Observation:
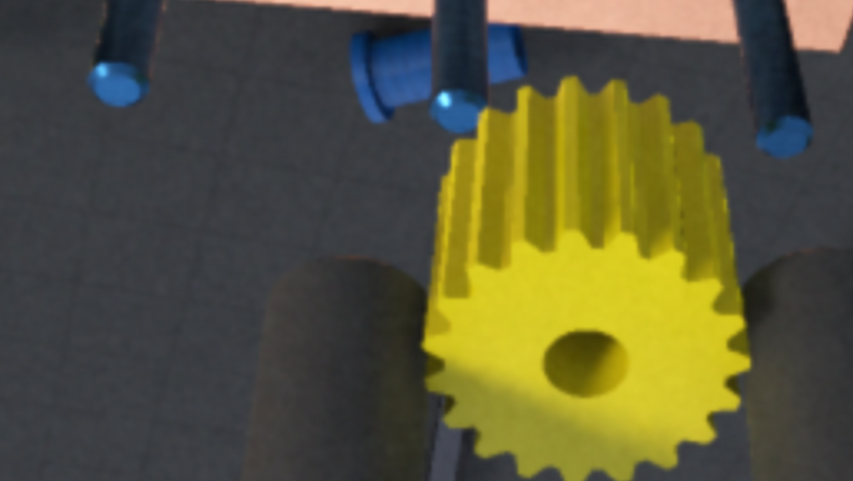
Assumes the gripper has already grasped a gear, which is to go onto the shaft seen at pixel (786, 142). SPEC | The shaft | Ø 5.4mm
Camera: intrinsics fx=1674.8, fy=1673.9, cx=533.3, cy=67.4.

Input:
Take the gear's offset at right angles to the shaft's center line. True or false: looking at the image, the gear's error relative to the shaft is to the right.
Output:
False

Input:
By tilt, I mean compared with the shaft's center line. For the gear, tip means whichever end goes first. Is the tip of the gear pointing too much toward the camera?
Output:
No

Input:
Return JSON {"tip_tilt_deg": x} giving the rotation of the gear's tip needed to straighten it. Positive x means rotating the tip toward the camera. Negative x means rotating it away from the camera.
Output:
{"tip_tilt_deg": 14}

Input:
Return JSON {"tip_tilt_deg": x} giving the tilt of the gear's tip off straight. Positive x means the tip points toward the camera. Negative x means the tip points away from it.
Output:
{"tip_tilt_deg": -14}

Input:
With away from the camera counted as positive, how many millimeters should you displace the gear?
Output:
8.7 mm
